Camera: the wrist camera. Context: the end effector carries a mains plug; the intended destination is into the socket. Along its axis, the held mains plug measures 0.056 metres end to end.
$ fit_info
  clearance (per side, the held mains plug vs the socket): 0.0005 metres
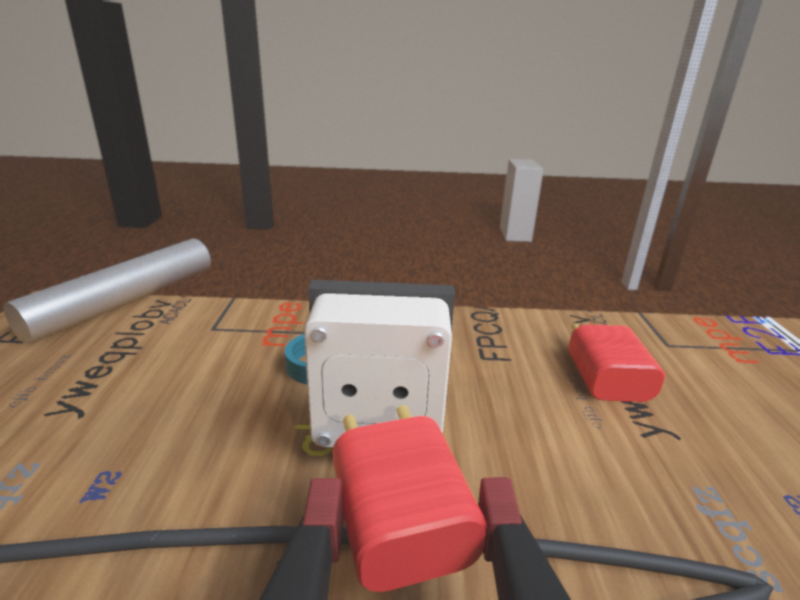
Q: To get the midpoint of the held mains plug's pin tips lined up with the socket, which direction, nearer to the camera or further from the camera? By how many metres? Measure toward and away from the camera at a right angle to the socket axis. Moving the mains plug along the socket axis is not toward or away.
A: Nearer, 0.0007 m
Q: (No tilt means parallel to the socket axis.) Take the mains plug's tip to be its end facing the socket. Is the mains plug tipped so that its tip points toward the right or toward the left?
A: Its tip points toward the left.
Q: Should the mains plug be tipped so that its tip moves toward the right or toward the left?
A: Its tip should move toward the right.
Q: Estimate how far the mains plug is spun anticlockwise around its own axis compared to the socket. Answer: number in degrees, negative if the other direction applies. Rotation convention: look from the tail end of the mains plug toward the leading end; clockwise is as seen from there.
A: 2
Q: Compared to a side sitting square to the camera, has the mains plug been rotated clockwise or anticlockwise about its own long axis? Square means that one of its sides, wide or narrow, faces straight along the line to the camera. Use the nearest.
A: Clockwise
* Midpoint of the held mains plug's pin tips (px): x=375, y=413
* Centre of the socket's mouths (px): x=374, y=391
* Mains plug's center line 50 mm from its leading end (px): x=417, y=536
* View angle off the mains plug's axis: 42 deg
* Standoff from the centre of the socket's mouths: 0.0116 m
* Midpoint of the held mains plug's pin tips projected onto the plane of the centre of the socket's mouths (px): x=377, y=393
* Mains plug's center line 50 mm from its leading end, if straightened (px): x=362, y=540
